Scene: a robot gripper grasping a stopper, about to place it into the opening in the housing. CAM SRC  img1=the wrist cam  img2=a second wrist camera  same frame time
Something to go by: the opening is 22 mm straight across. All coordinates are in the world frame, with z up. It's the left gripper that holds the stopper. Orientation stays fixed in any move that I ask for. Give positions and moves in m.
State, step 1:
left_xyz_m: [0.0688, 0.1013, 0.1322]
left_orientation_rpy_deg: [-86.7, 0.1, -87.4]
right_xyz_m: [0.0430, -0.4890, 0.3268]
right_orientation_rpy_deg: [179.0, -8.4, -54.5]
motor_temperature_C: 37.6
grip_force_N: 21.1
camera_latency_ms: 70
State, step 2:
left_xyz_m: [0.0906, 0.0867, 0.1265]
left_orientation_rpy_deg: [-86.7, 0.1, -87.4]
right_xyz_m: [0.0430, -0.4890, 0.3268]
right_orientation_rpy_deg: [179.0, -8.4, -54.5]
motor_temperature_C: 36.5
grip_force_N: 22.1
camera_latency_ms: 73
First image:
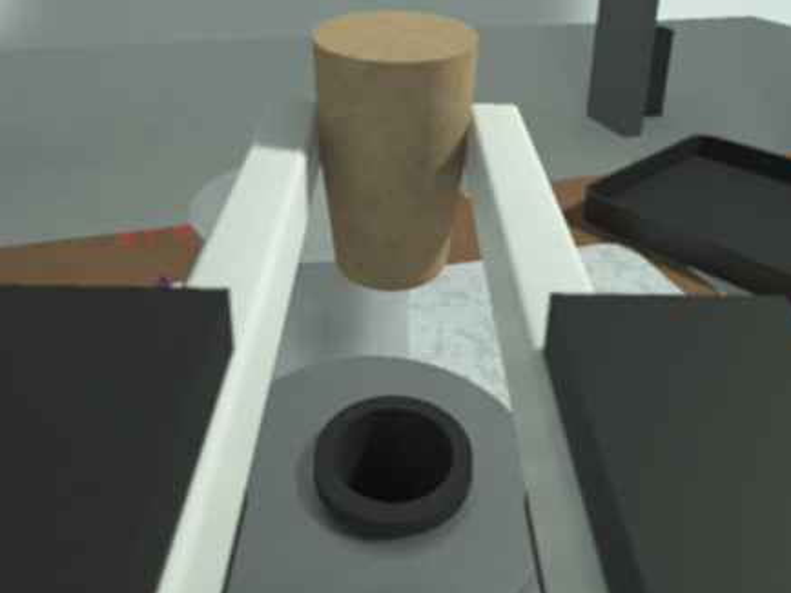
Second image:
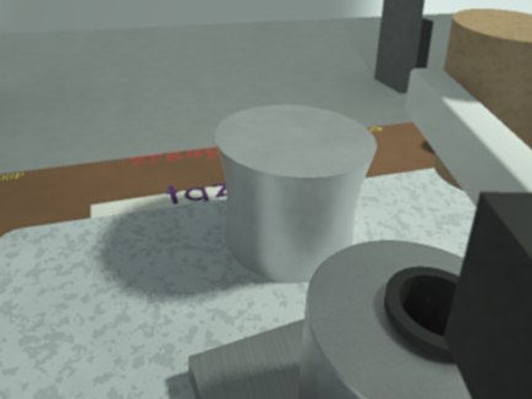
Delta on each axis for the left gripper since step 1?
[0.0218, -0.0146, -0.0057]
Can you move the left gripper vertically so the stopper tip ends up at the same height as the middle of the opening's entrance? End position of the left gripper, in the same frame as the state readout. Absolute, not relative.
[0.0906, 0.0867, 0.0831]
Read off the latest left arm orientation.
[-86.7, 0.1, -87.4]
